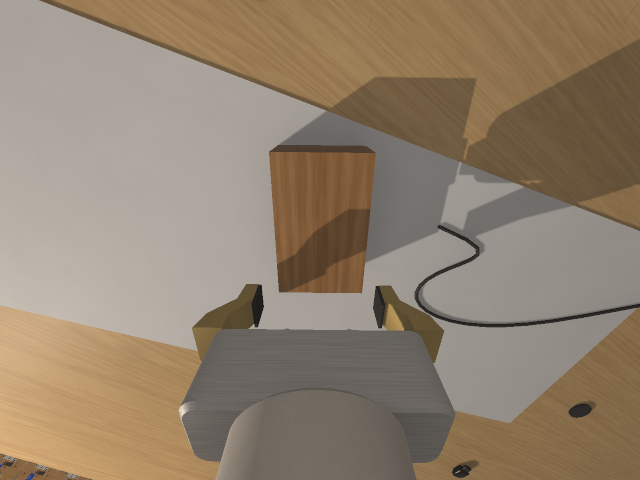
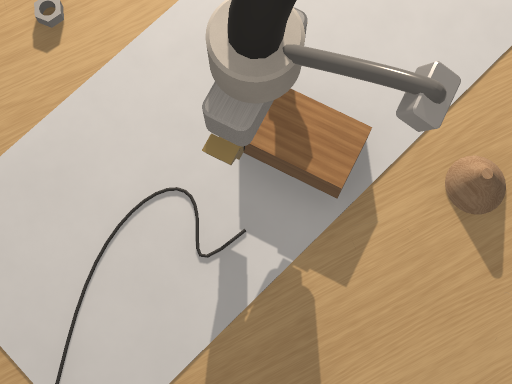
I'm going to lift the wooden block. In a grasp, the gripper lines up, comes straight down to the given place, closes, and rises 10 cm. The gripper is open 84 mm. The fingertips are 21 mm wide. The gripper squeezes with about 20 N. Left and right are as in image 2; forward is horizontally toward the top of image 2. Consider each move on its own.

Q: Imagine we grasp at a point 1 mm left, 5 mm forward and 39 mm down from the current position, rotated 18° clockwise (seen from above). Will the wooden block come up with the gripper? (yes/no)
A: no

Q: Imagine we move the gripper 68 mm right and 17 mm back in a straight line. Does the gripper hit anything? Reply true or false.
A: false

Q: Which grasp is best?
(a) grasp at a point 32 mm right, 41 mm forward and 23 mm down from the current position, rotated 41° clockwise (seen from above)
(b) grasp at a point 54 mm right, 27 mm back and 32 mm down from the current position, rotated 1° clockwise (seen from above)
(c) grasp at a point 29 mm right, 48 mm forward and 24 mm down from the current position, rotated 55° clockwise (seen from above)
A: (b)

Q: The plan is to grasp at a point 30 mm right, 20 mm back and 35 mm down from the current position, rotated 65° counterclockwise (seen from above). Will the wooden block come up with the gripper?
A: No

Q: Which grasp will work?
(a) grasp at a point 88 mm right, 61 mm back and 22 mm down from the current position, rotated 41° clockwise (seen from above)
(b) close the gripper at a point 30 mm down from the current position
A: (b)

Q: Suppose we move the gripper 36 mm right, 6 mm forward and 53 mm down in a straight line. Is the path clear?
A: No.

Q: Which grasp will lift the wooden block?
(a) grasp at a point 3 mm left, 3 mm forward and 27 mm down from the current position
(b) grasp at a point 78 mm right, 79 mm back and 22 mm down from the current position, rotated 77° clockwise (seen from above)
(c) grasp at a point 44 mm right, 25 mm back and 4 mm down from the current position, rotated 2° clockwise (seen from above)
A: (a)

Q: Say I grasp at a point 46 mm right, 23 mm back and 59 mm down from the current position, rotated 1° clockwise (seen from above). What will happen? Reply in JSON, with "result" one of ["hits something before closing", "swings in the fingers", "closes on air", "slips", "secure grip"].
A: {"result": "hits something before closing"}
